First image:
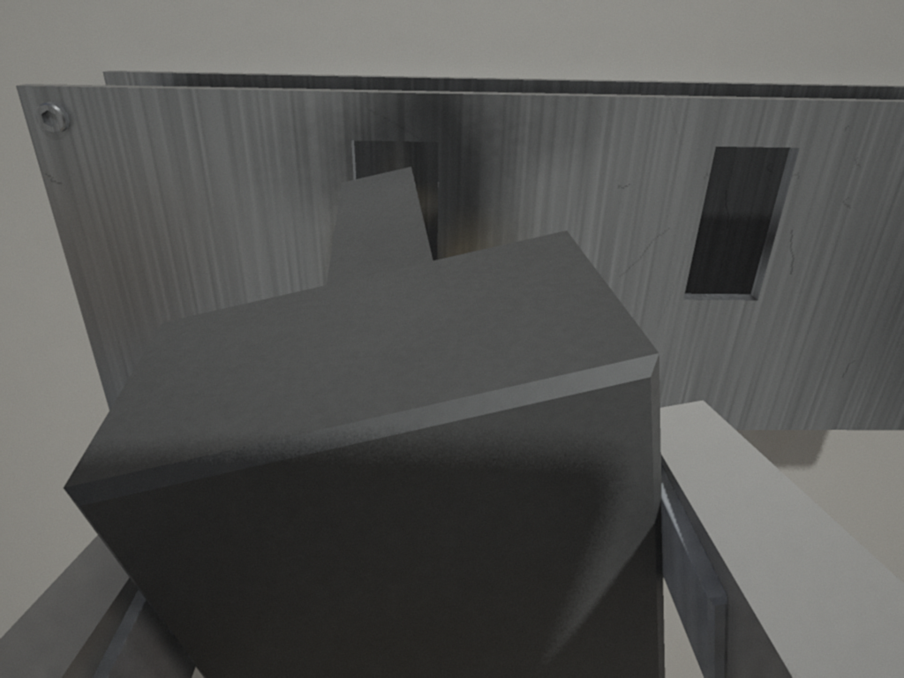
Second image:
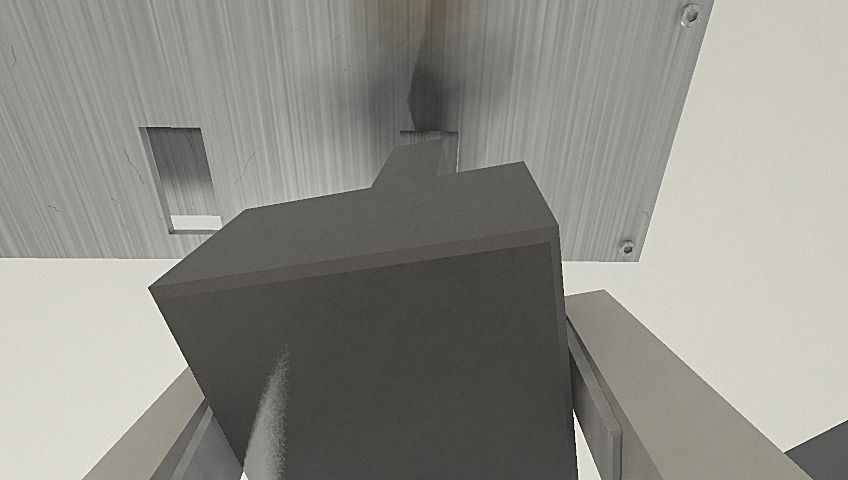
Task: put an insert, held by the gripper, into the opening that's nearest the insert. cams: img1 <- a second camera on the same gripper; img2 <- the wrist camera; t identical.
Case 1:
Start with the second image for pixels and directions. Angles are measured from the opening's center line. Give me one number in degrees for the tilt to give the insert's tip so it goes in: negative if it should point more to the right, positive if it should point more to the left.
+5°

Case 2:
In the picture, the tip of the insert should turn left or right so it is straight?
left

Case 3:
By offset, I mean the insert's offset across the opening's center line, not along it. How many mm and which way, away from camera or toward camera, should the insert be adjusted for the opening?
1.5 mm away from the camera.

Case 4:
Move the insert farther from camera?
Yes

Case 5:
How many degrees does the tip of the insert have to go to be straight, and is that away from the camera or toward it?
4°, toward the camera

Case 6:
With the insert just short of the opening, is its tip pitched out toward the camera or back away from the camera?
Back away from the camera

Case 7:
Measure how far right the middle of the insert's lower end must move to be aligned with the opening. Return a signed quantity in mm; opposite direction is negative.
0.1

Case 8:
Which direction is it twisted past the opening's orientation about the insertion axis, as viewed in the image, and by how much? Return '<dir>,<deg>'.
counterclockwise,12

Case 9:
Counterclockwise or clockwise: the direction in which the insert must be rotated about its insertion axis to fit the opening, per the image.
clockwise
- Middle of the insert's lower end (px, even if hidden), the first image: (395, 246)
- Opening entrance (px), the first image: (397, 223)
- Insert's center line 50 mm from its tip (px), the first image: (408, 399)
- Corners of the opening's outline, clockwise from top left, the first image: (351, 140), (438, 141), (437, 297), (360, 296)
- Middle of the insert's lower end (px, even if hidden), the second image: (428, 194)
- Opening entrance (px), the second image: (428, 186)
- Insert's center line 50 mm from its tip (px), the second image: (411, 286)
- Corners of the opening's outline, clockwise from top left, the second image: (399, 130), (460, 131), (453, 236), (400, 236)
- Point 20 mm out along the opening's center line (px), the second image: (430, 214)
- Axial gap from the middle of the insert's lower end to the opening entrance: 9.9 mm
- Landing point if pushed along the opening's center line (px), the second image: (427, 182)
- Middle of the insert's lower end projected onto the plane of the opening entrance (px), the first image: (398, 230)
